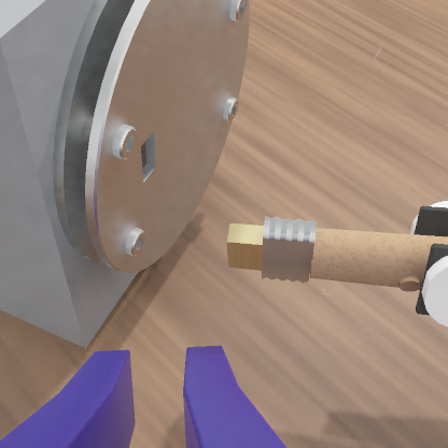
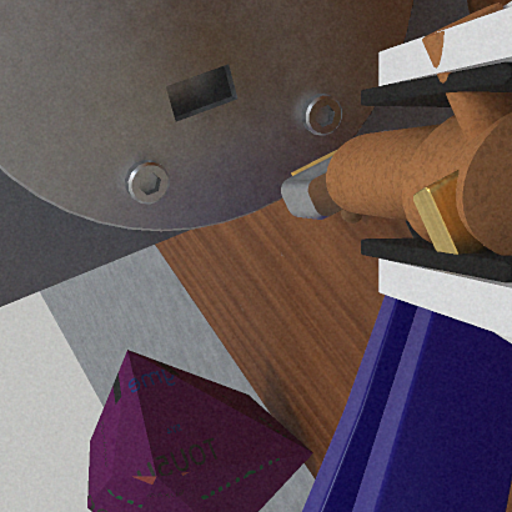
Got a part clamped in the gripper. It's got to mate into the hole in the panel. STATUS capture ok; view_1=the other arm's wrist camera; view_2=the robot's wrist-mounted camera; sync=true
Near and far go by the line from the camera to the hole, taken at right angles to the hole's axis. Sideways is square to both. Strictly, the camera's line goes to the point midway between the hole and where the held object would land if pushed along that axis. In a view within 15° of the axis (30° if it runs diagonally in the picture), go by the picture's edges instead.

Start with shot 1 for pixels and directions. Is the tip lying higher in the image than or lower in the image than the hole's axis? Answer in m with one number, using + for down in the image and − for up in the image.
0.011
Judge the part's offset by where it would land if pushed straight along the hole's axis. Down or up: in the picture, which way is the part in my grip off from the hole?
down
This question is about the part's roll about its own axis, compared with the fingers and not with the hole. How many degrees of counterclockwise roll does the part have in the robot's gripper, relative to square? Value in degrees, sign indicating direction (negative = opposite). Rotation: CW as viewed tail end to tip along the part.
26
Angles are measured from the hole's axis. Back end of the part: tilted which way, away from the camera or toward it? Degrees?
Away from the camera, 7°
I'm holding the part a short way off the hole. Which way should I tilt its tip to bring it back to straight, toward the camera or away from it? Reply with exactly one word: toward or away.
away
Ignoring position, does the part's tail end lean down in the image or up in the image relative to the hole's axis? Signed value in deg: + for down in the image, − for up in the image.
-15
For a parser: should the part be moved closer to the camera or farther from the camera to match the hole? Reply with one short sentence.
It should be moved farther from the camera.
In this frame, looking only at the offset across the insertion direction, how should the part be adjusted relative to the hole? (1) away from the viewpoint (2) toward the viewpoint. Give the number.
1
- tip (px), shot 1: (228, 245)
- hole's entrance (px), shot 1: (148, 157)
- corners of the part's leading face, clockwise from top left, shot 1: (229, 224), (230, 249), (228, 266), (226, 242)
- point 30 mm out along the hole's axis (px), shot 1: (282, 204)
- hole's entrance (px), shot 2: (202, 92)
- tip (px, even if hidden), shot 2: (326, 173)
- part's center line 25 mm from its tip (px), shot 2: (393, 173)
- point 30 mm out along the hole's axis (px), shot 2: (290, 137)
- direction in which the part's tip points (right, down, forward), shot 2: [-0.30, 0.00, 0.95]
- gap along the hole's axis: 0.023 m
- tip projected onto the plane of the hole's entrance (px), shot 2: (257, 136)
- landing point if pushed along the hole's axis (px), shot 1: (128, 207)
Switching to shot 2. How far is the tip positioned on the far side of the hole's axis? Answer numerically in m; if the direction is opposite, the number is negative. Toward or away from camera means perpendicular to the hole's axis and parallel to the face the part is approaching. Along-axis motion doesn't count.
0.011
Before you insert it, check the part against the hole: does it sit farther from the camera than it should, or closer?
Farther
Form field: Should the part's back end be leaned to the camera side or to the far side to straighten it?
The back end should be leaned 15° to the far side.
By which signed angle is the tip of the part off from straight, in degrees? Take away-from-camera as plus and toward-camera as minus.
+15°
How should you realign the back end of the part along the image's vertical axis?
Tilt it down
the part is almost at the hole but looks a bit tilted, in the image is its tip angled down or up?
its tip is angled down.
